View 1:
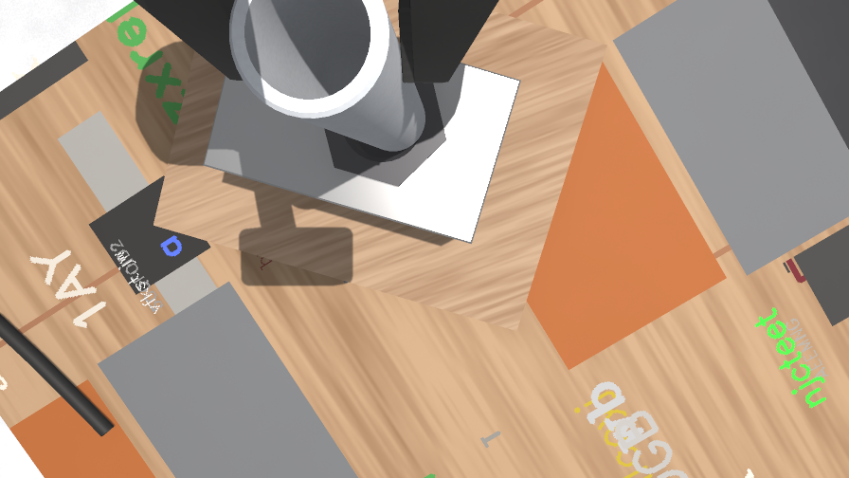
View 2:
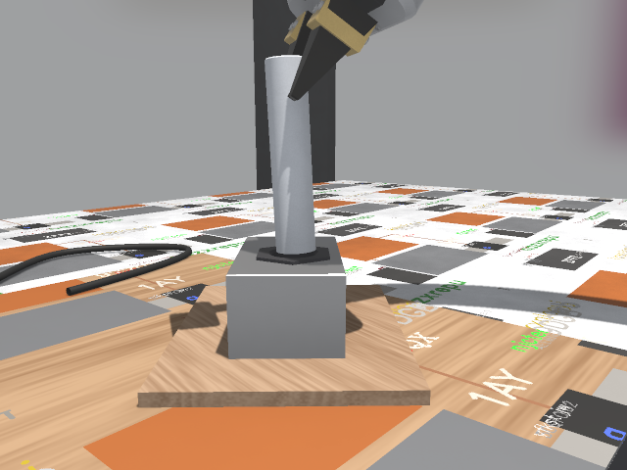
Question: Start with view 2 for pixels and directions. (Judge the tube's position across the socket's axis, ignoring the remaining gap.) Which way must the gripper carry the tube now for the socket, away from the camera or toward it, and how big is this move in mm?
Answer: Away from the camera, 4 mm.
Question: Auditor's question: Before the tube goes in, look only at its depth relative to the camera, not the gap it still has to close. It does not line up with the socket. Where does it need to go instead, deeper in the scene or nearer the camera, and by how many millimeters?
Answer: Deeper in the scene, 4 mm
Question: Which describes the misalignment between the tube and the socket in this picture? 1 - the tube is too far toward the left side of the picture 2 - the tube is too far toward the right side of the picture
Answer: 2
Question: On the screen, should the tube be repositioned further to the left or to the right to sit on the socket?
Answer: It should be repositioned further to the left.
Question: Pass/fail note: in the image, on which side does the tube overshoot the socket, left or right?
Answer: Right
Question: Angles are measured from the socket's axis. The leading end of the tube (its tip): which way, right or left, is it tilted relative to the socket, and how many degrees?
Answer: Right, 2.6°
